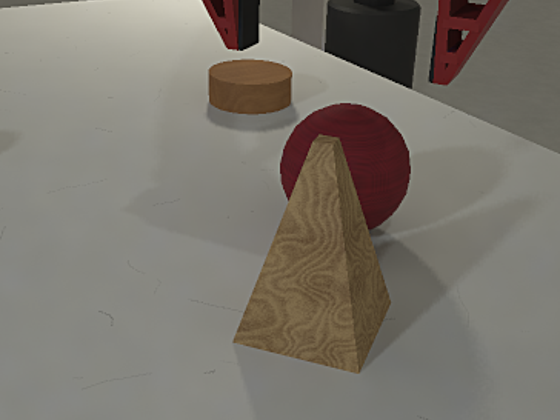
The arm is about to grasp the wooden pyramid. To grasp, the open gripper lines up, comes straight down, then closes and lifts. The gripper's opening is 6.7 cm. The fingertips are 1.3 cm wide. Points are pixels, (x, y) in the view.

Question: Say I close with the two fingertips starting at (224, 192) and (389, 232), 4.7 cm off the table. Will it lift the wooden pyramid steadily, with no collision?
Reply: Yes.
